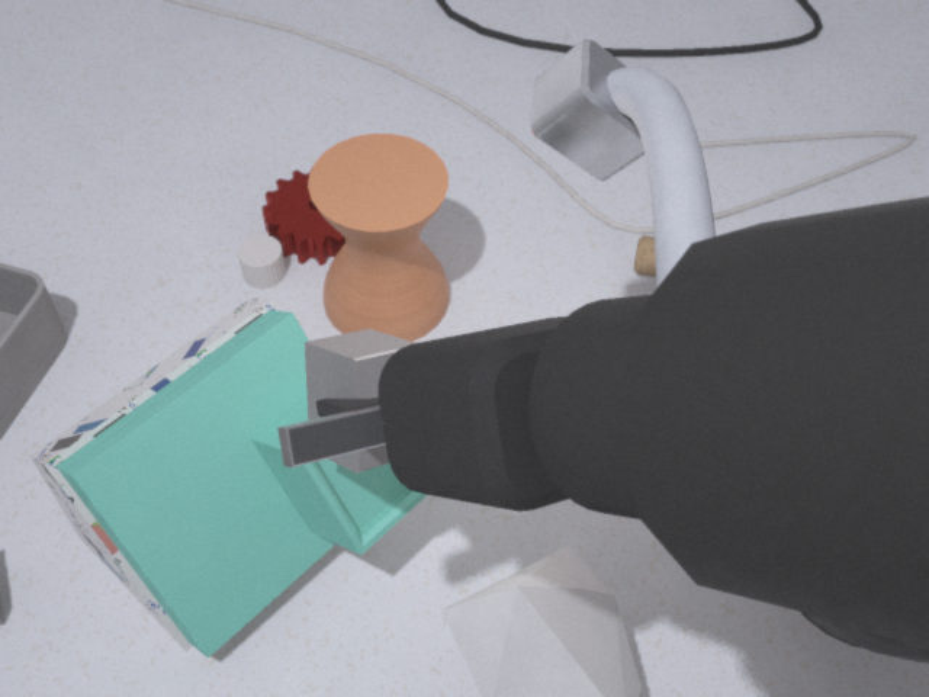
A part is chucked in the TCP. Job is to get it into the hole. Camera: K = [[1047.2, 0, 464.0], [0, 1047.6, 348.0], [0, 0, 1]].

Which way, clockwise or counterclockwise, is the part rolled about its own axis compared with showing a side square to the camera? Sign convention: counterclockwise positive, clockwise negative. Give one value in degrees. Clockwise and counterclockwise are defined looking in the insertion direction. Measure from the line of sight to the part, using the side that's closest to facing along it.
29
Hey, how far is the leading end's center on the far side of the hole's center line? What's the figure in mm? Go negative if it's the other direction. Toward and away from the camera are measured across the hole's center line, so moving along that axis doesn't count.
-31.0
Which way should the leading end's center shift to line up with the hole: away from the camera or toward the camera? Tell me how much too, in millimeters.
Away, 31.0 mm
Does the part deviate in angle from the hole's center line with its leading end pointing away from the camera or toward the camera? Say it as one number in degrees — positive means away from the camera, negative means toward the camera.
-7
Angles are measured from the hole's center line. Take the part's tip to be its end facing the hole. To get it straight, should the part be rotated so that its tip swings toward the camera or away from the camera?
Away from the camera
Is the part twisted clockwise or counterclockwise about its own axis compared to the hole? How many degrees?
Clockwise, 26 degrees
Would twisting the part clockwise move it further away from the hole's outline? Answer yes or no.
Yes
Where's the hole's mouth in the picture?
(367, 475)
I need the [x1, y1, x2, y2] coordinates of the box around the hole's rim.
[314, 411, 416, 538]
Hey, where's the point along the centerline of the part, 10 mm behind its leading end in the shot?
(355, 395)
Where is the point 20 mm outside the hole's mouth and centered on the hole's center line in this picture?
(397, 486)
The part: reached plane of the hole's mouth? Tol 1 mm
No
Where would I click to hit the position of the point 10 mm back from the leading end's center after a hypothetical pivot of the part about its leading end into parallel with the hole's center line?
(353, 392)
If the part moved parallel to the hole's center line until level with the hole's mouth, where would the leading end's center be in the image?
(317, 383)
